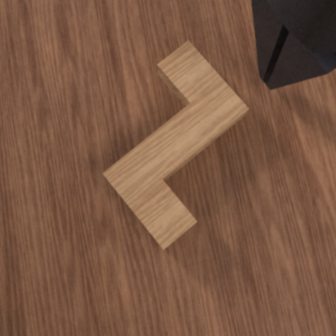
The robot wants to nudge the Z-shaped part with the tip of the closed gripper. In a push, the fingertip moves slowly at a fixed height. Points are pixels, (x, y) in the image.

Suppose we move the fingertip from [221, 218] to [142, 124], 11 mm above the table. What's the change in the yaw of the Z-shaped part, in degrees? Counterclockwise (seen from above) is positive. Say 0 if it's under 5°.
-19
